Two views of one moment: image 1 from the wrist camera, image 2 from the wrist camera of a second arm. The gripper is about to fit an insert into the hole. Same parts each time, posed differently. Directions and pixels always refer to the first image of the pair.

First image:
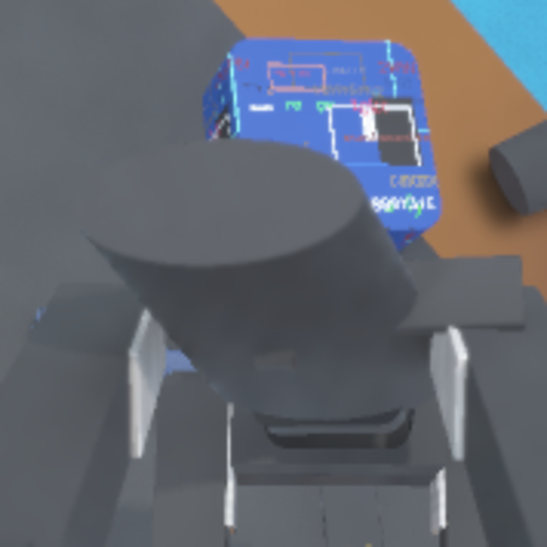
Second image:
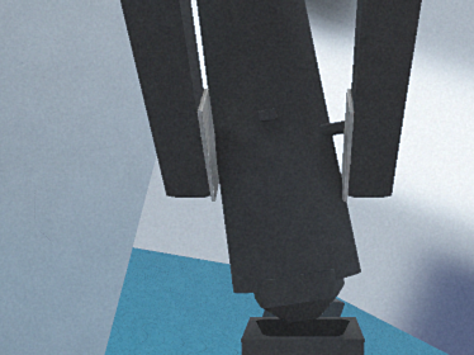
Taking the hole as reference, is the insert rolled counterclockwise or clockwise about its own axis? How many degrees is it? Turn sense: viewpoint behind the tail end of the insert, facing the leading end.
0°
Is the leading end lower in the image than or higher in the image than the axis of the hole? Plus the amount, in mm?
Higher, 0.4 mm
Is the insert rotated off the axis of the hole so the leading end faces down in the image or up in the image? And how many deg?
0°
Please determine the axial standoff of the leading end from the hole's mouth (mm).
2.8 mm

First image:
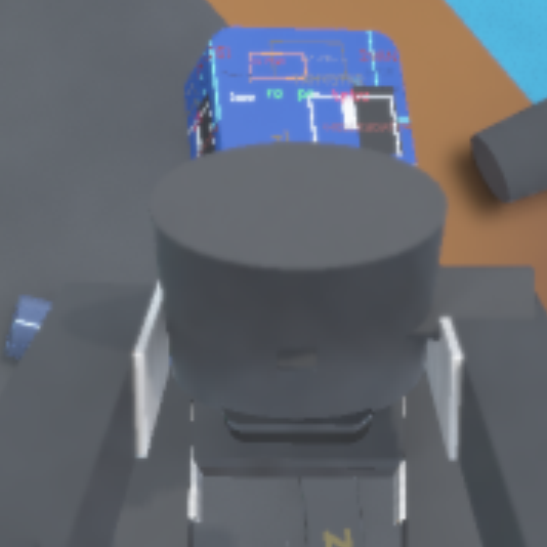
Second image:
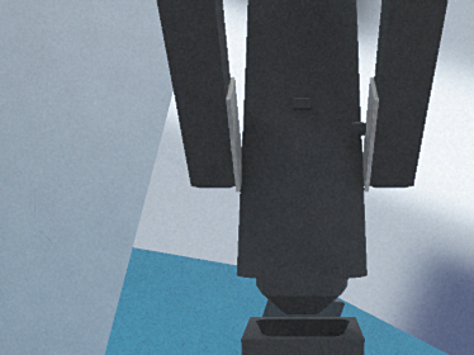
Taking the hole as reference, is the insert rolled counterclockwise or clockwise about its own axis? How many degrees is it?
0°
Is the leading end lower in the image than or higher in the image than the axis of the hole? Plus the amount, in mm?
Lower, 0.3 mm
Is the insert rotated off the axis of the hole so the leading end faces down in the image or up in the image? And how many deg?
0°
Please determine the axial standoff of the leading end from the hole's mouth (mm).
4.6 mm

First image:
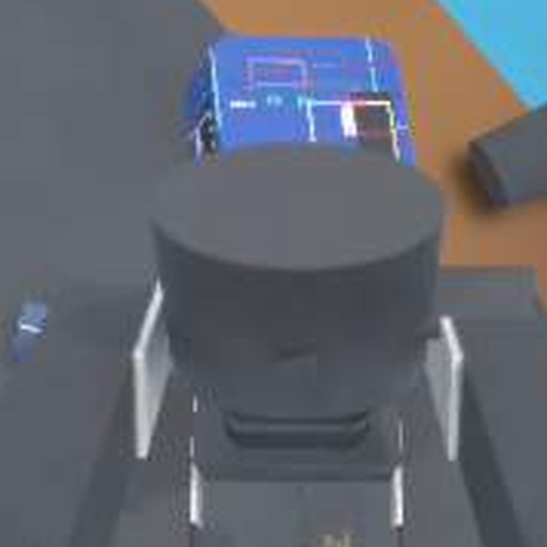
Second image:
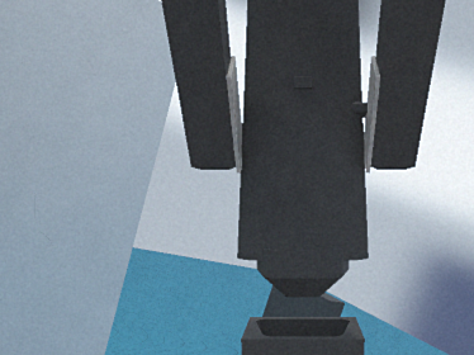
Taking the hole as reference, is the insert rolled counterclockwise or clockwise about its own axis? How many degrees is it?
0°
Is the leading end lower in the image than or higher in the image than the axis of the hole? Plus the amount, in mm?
0.0 mm
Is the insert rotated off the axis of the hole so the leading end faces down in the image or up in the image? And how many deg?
0°
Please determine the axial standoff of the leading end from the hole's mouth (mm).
9.0 mm
